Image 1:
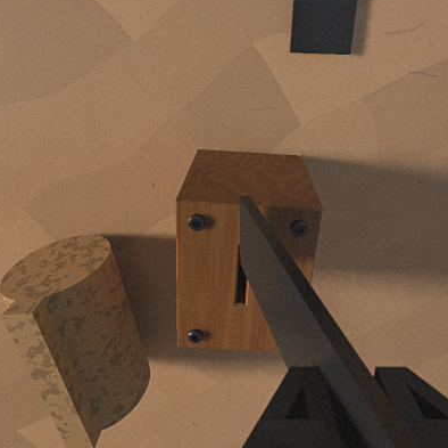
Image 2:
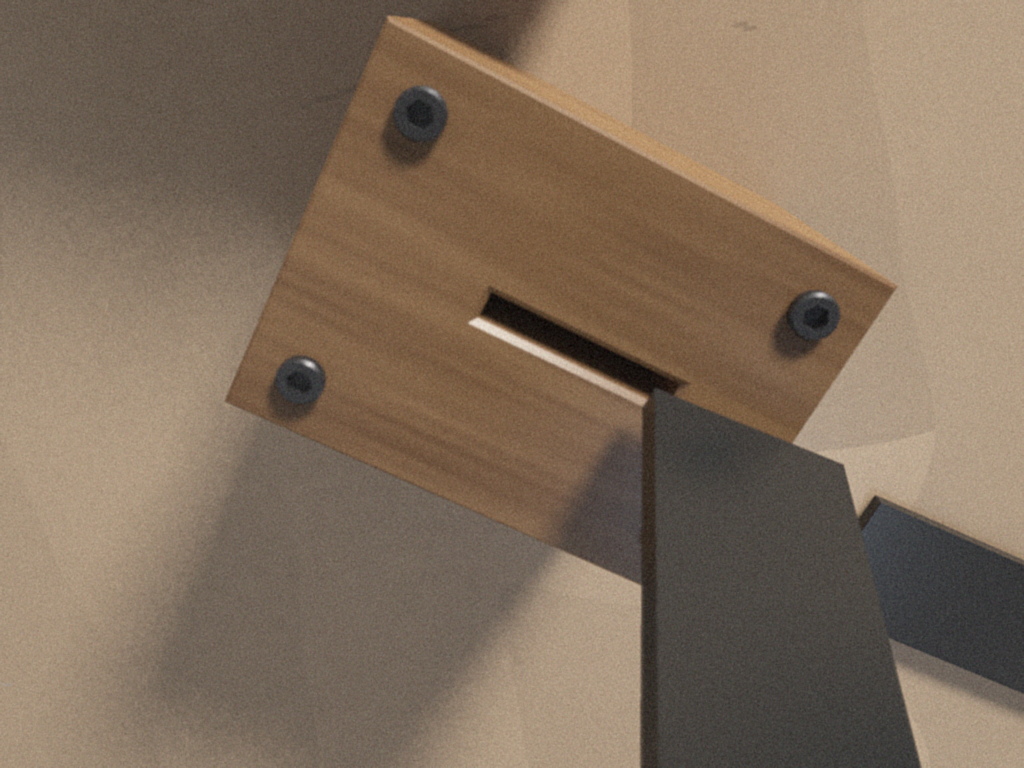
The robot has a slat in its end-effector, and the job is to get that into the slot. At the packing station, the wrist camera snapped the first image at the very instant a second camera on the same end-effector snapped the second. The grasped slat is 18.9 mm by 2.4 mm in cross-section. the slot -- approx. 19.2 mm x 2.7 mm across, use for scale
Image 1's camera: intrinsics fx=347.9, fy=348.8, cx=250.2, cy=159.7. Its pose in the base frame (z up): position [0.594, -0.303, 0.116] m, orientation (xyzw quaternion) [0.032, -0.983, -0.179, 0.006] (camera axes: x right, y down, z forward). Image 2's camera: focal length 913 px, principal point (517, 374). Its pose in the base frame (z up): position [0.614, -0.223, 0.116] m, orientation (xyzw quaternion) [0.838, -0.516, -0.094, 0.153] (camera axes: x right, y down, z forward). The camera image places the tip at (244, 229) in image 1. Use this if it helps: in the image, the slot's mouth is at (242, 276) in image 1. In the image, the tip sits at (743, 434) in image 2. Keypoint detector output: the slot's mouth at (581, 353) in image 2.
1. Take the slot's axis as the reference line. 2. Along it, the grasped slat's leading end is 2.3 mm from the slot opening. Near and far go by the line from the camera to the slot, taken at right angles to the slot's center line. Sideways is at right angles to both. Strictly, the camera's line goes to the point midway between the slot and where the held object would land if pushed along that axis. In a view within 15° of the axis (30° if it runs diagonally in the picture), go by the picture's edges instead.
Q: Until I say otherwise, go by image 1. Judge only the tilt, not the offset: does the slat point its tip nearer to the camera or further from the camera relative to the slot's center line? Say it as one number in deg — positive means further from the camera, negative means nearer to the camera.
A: +1

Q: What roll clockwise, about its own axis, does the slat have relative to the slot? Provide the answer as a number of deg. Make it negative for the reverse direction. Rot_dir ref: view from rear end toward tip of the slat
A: -4

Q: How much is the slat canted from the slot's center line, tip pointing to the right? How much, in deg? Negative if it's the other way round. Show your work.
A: Tip at (244, 229)
30 mm back along its center line: (293, 320)
If it were straight, that would be at (241, 327)
The difference has a component of 52.4 px to the right
At about 5.93 px/mm, that's 52.4 / 5.93 = 8.8 mm
Its rear end leans asin(8.8 / 30) = 17° that way, so its tip points to the left
So: -17

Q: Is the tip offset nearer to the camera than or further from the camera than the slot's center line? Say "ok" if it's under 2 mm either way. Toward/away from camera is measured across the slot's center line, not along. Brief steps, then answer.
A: Image 1: tip at (244, 229), slot at (242, 276)
Image 2: tip at (743, 434), slot at (581, 353)
Let g be the gap along the axis, d the offset away from image 1's camera, and s the offset to the right in image 1
s ≈ 0.1 mm
In image 1 it looks -11.0 mm out along the axis: 0.63 g + 0.78 d = -11.0
In image 2 it looks 9.9 mm out along the axis: 0.34 g - 0.57 d + 0.75 s = 9.9
Solving: g = 2.2 mm, d = -15.9 mm
So: Nearer

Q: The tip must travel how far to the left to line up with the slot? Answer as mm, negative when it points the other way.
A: +0.1
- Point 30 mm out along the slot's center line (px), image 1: (239, 382)
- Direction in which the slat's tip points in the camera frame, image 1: [-0.30, -0.34, 0.89]
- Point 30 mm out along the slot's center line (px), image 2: (614, 523)
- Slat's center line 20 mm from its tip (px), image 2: (767, 613)
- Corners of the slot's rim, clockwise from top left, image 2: (490, 293), (682, 386), (667, 411), (477, 320)
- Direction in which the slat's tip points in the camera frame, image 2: [0.11, -0.59, 0.80]
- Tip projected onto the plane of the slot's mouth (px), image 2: (737, 424)
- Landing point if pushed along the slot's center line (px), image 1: (244, 224)
